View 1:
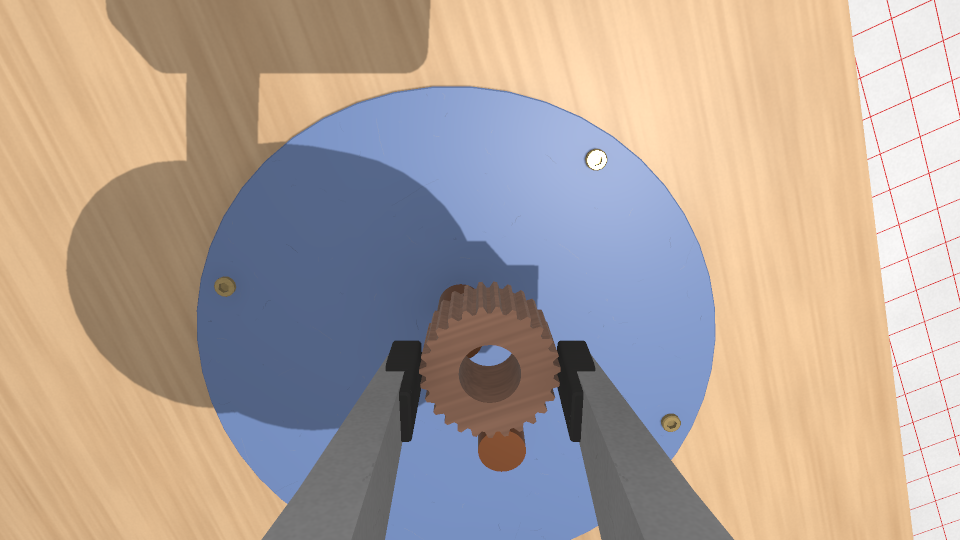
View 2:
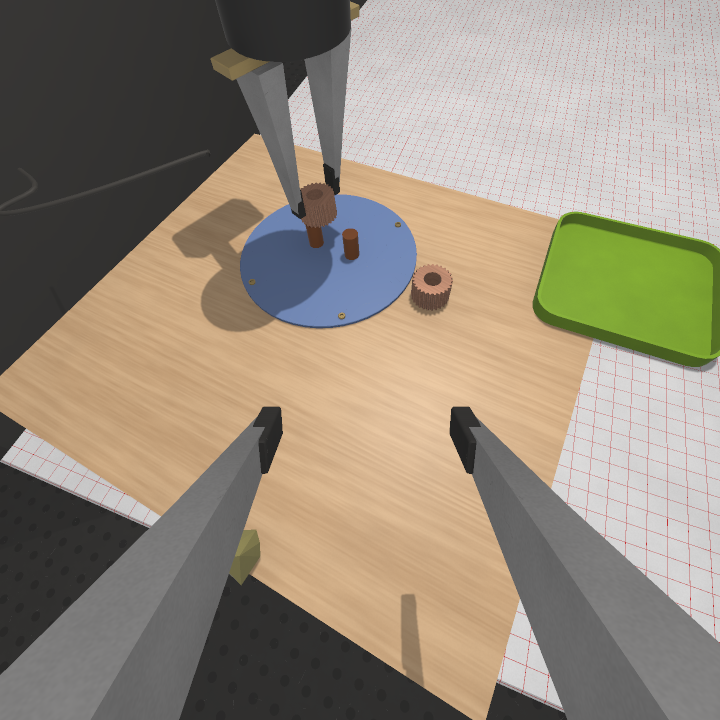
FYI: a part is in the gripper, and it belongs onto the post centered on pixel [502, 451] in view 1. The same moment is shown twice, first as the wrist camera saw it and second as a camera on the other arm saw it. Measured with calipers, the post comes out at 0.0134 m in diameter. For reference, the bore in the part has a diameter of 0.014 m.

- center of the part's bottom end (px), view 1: [488, 340]
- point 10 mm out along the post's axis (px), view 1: [503, 473]
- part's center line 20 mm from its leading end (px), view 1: [489, 373]
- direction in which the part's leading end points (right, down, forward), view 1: [0.00, -0.25, 0.97]
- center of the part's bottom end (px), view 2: [319, 215]
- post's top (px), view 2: [350, 233]
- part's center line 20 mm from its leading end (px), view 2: [314, 195]
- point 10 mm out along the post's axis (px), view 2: [349, 224]
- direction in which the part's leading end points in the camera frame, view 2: [0.08, 0.52, 0.85]
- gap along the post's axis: 2 mm
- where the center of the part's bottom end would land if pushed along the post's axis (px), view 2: [319, 217]
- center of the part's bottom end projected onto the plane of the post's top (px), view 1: [488, 337]
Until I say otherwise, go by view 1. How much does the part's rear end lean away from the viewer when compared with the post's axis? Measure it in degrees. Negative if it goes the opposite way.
-3
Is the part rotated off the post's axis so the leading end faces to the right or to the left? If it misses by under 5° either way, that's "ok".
ok
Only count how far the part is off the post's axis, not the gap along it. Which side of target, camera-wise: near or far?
Near.
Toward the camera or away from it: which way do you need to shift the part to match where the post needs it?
Away
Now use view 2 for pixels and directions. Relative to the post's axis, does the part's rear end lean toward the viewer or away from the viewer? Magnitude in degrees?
away, 2°
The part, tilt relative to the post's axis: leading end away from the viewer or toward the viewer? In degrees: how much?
toward, 2°
